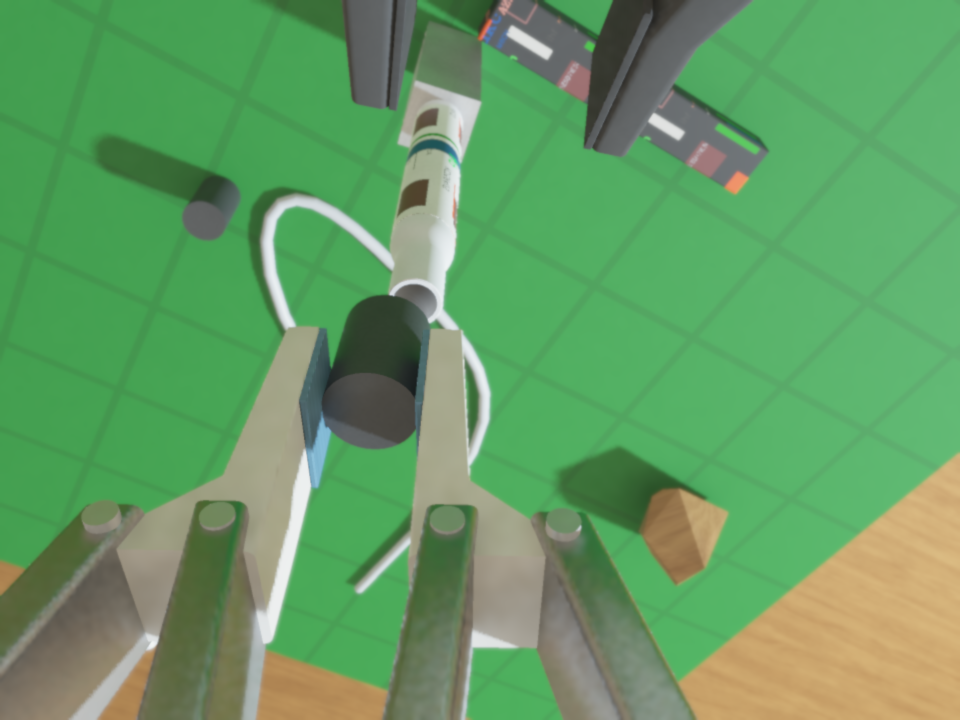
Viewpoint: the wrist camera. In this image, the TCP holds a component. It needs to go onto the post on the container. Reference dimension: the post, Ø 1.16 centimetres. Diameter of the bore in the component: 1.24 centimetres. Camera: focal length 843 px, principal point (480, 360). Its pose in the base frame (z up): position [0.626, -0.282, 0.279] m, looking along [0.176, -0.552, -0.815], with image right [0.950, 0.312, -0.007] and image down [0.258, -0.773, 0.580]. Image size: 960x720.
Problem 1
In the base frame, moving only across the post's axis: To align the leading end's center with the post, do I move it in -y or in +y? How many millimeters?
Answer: 1.4 mm +y
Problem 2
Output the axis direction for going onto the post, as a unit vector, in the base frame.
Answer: [0.00, 0.00, -1.00]
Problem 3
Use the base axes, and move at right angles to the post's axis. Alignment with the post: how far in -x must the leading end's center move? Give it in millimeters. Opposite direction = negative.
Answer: -4.3
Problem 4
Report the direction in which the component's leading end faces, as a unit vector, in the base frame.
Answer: [0.02, 0.01, -1.00]
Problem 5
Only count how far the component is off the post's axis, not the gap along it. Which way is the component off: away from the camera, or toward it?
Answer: away
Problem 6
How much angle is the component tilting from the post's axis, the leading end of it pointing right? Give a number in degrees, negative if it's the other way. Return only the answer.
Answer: 1.5
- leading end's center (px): (388, 330)
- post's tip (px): (414, 303)
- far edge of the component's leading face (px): (383, 364)
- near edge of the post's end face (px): (418, 279)
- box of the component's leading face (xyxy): [345, 293, 431, 365]
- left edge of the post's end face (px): (387, 298)
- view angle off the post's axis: 31.9°
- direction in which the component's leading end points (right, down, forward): [0.03, -0.58, 0.81]
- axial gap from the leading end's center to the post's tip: 10.5 mm
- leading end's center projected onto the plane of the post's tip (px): (393, 303)
